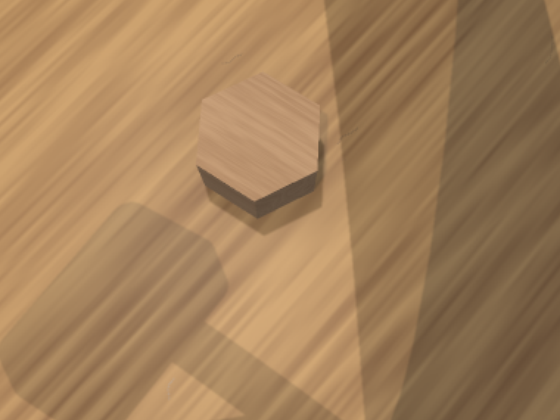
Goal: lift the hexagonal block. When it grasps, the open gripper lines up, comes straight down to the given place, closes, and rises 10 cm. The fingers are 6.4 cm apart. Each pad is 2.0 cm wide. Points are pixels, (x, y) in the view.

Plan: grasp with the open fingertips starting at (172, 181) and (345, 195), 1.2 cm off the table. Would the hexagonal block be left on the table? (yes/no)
no
